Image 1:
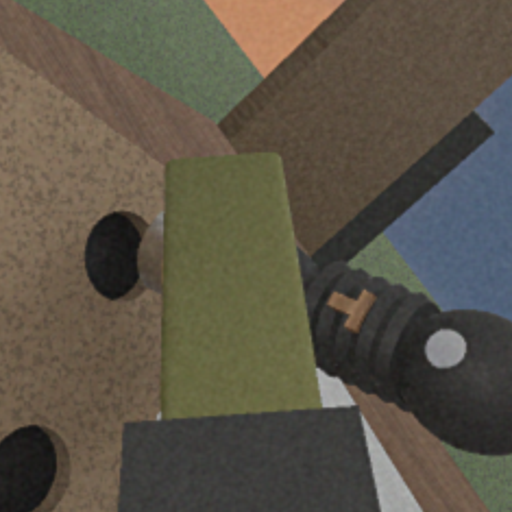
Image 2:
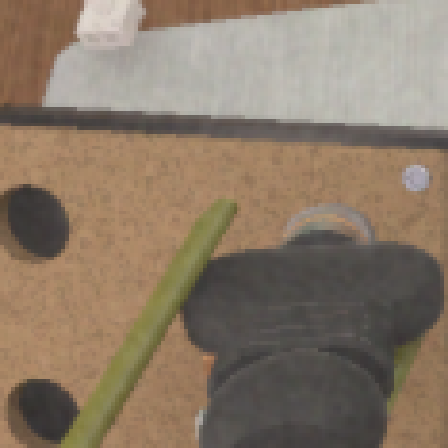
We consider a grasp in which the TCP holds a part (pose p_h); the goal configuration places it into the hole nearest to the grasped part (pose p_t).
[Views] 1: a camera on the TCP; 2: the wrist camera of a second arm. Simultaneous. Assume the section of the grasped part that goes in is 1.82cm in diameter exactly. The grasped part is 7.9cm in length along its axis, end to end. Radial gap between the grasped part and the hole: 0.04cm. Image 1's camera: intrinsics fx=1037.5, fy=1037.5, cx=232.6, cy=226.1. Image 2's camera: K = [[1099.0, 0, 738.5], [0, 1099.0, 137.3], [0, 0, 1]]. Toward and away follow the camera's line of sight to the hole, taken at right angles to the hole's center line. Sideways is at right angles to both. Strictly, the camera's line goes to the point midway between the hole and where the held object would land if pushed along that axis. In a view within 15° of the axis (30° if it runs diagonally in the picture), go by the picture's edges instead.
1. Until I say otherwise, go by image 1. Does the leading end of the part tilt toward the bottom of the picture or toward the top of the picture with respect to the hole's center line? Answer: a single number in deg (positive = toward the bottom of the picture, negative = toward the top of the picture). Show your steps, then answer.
Leading end at (167, 247)
50 mm back along its center line: (379, 339)
If it were straight, that would be at (355, 248)
The difference has a component of 92.2 px toward the bottom of the picture
At about 5.88 px/mm, that's 92.2 / 5.88 = 15.7 mm
Its back end leans asin(15.7 / 50) = 18° that way, so its leading end points toward the top of the picture
Answer: -18
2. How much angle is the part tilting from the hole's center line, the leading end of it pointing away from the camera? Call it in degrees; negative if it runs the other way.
-13
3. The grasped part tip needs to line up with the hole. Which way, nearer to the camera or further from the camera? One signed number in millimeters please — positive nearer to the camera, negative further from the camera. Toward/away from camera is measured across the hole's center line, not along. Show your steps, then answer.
Image 1: leading end at (167, 247), hole at (122, 256)
Image 2: leading end at (326, 241), hole at (337, 243)
Let g be the gap along the axis, d the offset away from image 1's camera, and s the offset downward in image 1
s ≈ -2.0 mm
In image 1 it looks 8.9 mm out along the axis: 0.59 g + 0.81 d + 0.01 s = 8.9
In image 2 it looks 1.6 mm out along the axis: 0.47 g - 0.88 d + 0.11 s = 1.6
Solving: g = 10.4 mm, d = 3.5 mm
Answer: +3.5
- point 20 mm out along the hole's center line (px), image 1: (184, 257)
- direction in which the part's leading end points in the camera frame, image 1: [-0.78, -0.31, 0.55]
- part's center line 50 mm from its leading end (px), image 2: (306, 363)
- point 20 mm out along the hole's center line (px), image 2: (296, 268)
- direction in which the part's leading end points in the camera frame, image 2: [-0.26, -0.35, 0.90]
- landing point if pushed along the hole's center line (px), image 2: (346, 230)
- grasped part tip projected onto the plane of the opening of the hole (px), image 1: (136, 246)
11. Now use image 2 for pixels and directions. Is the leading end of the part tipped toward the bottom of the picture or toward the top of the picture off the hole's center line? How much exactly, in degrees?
up, 20°
